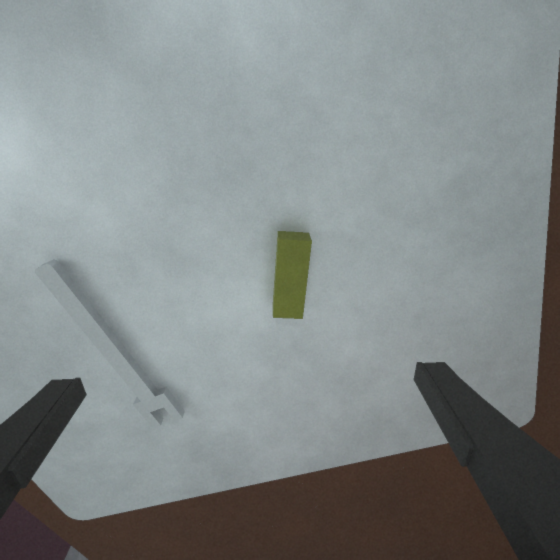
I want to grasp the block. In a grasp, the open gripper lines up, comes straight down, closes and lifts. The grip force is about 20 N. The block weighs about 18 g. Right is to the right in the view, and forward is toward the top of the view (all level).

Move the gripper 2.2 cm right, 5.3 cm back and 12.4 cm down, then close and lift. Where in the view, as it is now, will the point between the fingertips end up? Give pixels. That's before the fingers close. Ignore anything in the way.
(292, 314)

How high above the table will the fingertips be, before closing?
0.5 cm

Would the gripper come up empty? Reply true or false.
true

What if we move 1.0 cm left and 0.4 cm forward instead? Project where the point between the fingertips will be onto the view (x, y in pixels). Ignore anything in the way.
(218, 367)

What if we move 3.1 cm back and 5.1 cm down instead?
(257, 355)

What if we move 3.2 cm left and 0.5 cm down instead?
(156, 368)

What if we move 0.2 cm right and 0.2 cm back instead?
(256, 383)

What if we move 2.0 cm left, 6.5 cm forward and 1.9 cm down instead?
(176, 158)
